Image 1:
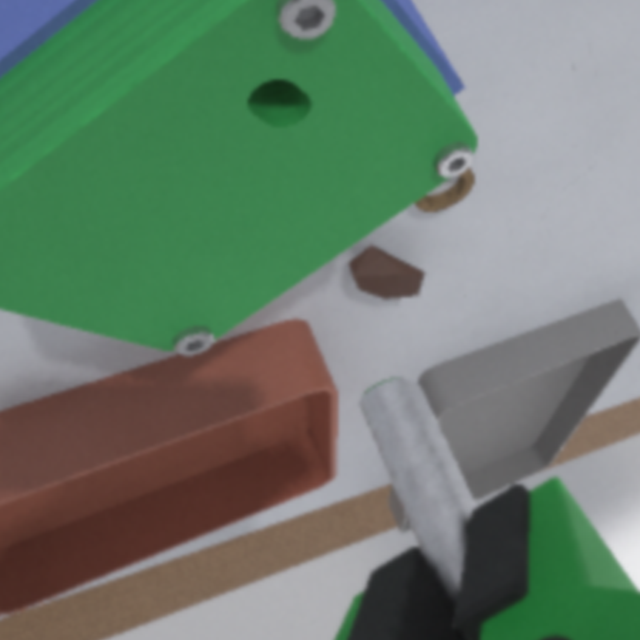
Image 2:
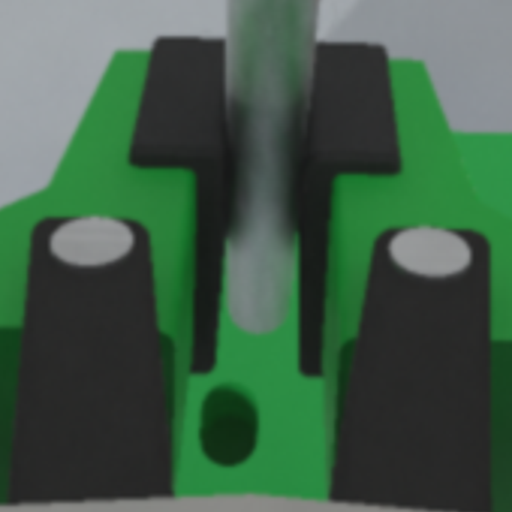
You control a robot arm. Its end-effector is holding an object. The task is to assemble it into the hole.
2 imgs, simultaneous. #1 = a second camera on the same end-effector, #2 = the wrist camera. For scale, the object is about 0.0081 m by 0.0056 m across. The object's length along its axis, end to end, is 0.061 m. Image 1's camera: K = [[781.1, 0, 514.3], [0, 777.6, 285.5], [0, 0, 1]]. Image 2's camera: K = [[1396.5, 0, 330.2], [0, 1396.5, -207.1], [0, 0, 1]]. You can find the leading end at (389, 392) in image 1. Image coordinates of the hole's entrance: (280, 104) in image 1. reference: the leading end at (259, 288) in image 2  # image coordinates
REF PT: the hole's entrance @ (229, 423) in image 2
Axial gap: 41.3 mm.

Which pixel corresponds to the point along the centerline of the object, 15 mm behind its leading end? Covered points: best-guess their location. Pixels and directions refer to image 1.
(446, 522)
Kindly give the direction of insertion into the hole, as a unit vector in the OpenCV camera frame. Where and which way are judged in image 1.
[-0.45, -0.80, 0.40]
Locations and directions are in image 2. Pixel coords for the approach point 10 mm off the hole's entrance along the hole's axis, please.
(229, 395)
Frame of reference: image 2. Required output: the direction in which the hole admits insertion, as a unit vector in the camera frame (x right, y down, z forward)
[-0.05, 0.64, 0.77]
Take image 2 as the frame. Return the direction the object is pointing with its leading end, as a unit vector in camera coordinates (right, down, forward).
[-0.06, 0.63, 0.78]
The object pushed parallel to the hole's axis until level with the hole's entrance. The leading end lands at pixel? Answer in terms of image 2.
(254, 424)
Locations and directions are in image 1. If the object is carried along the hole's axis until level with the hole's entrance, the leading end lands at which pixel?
(262, 116)
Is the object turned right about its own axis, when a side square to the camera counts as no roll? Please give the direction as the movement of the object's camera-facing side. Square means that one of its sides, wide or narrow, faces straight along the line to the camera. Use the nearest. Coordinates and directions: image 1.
no
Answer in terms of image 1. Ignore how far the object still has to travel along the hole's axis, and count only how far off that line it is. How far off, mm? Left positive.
2.7 mm
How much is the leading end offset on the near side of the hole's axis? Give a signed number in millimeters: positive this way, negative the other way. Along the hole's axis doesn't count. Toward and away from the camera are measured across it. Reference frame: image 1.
-0.9
